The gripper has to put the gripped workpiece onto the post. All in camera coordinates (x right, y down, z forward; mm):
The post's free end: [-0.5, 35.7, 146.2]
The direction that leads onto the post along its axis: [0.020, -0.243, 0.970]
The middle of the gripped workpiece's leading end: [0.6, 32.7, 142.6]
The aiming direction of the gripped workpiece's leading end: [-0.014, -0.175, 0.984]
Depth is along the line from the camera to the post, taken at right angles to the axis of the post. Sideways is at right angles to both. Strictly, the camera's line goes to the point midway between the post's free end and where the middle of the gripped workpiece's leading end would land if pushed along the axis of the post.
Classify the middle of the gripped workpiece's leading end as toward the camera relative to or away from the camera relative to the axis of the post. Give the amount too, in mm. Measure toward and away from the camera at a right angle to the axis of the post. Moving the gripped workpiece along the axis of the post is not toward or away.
toward, 3.8 mm
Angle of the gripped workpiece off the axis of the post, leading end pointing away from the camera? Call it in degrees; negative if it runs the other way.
4
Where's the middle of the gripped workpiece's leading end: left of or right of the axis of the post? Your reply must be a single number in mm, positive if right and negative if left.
1.0
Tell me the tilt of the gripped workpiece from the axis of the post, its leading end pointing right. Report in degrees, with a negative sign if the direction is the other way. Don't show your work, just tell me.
-2
